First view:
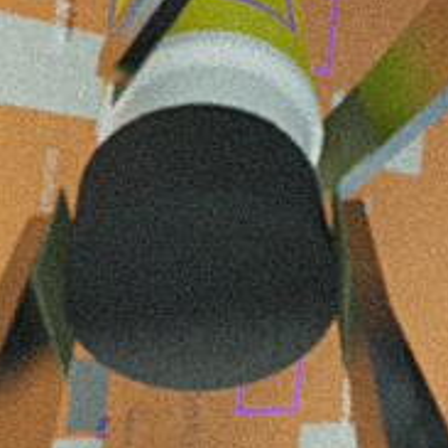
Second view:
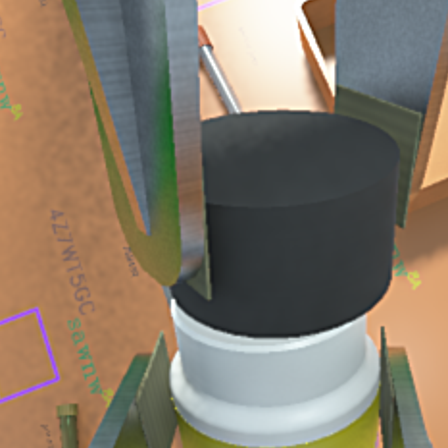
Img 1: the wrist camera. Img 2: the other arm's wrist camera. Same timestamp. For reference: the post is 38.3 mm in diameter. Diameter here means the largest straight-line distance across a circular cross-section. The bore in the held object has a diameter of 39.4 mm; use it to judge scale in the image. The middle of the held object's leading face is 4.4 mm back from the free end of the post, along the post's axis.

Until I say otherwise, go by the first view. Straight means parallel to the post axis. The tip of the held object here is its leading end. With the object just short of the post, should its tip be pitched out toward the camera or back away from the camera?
Out toward the camera

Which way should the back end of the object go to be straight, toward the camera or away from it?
Away from the camera, by 4°.

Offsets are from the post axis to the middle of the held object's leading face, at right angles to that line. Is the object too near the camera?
Yes

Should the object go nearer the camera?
No

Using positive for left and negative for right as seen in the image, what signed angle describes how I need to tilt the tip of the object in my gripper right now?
-2°

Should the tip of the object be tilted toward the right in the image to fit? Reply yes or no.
yes

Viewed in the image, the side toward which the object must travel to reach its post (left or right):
Right
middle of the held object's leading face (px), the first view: (200, 206)
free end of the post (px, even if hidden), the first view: (212, 196)
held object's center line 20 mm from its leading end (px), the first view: (204, 285)
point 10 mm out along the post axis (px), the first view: (213, 234)
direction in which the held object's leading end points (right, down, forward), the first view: [-0.11, -0.63, 0.77]
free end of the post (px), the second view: (269, 292)
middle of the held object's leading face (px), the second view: (281, 271)
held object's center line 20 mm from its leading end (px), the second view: (274, 171)
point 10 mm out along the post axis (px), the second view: (265, 245)
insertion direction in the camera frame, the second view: [0.02, 0.82, 0.57]
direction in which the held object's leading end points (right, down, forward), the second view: [0.01, 0.78, 0.63]
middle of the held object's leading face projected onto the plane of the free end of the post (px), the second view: (282, 291)
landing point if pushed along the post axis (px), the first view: (200, 190)
